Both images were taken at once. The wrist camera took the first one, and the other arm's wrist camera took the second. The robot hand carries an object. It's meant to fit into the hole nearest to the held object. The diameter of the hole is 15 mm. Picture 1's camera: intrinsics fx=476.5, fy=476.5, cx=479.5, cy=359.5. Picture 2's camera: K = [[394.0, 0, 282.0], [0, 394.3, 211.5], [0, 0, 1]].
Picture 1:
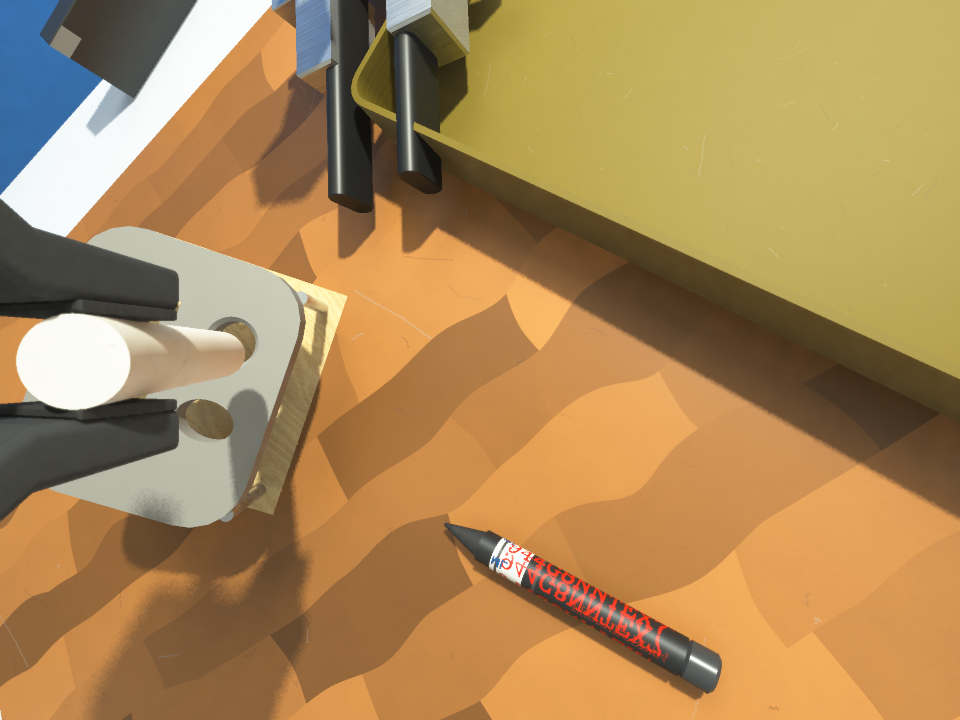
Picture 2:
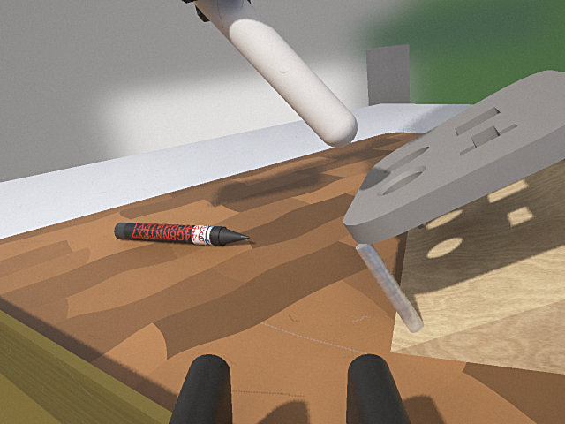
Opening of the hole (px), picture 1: (231, 342)
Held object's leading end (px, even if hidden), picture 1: (225, 354)
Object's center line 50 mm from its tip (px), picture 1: (161, 357)
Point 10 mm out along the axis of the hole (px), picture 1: (217, 341)
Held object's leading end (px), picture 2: (350, 141)
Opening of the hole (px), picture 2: (400, 180)
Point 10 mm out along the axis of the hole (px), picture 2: (384, 155)
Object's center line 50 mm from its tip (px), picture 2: (247, 31)
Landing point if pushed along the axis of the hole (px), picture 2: (381, 189)
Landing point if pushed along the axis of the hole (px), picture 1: (251, 355)
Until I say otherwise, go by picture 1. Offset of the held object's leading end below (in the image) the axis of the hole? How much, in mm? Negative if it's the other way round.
3.7
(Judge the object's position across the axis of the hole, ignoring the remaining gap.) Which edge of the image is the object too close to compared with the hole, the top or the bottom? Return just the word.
bottom
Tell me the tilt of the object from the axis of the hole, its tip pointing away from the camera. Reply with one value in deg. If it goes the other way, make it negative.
11
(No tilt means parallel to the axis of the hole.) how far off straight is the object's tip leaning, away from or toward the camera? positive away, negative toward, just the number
+11°
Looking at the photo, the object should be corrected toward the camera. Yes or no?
No
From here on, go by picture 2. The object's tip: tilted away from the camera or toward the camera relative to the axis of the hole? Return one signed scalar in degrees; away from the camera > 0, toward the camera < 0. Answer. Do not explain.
-1
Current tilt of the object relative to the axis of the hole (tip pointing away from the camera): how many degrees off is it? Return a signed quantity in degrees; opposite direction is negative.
-1
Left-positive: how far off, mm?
6.9 mm
